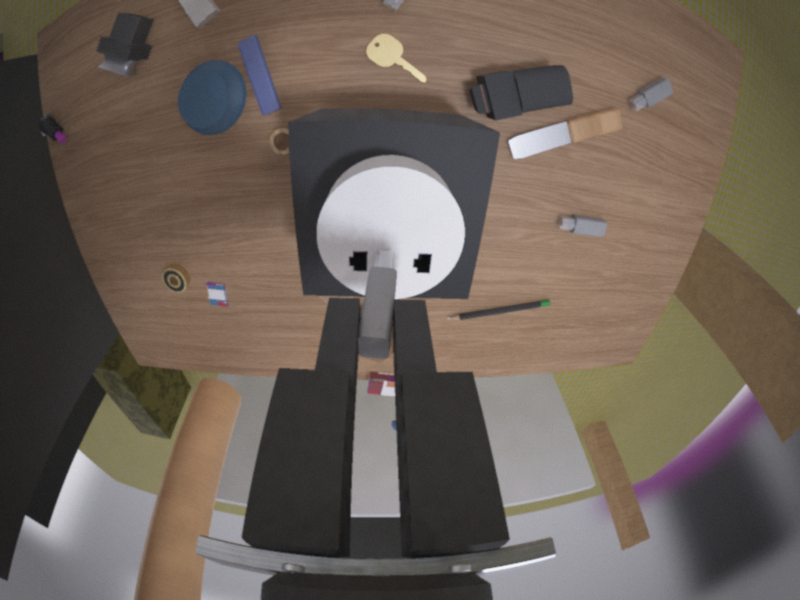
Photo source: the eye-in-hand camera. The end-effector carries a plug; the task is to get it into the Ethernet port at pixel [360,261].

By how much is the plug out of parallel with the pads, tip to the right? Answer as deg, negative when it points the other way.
5
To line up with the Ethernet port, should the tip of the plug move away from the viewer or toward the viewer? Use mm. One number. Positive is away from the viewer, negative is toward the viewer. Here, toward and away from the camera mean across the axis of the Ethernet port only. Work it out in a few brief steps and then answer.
Tip at x=385, y=258, Ethernet port at x=360, y=261
Gap along the axis ≈ 1.7 mm
Pushed straight in, it lands at x=385, y=257
Its miss has a component of 5.9 px toward the viewer
Scale that way ≈ 1.61 px/mm
Offset = 5.9 / 1.61 = 3.7 mm
=> 3.7
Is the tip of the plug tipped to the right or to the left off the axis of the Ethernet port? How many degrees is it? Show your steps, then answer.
Tip at x=385, y=258
50 mm back along its center line: x=374, y=337
If it were straight, that would be at x=386, y=320
The difference has a component of 10.3 px to the left
At about 2.39 px/mm, that's 10.3 / 2.39 = 4.3 mm
Its tail end leans asin(4.3 / 50) = 5° that way, so its tip points to the right
=> 5° right
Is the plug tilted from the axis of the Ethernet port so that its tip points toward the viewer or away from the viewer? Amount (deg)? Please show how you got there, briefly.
If it were straight, the plug would be seen about 30° from end-on
It's seen about 43° from end-on
Its tail end leans 43 - 30 = 13° away from the viewer, so its tip points toward the viewer
=> 13° toward
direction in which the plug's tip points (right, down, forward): [0.07, -0.76, 0.64]
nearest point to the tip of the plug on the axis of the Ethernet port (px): x=359, y=263
